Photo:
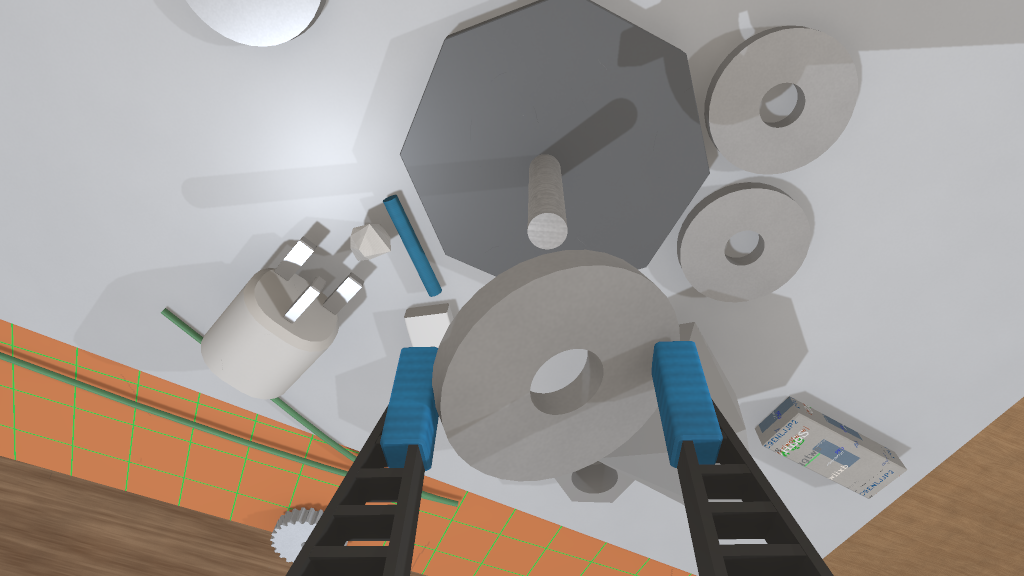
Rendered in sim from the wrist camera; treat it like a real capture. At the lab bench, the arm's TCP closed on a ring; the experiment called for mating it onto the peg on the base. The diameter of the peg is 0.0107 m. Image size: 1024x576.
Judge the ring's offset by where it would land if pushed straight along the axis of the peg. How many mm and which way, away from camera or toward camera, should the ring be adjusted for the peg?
1 mm toward the camera.
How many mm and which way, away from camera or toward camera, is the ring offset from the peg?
1 mm away from the camera.
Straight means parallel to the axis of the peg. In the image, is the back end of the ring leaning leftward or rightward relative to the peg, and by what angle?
Rightward, 21.8°
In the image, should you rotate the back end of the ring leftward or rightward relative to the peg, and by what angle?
Leftward, 21.8°
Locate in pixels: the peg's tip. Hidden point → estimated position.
(547, 231)
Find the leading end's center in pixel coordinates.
(553, 362)
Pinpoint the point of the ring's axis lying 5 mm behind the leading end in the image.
(564, 377)
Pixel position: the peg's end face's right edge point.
(567, 230)
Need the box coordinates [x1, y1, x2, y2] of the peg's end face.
[527, 212, 567, 249]
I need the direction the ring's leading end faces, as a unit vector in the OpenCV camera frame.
[-0.34, -0.46, 0.82]
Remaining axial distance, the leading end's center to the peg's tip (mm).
56 mm
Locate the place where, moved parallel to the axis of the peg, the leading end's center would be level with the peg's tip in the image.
(547, 235)
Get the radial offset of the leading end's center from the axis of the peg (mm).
1 mm
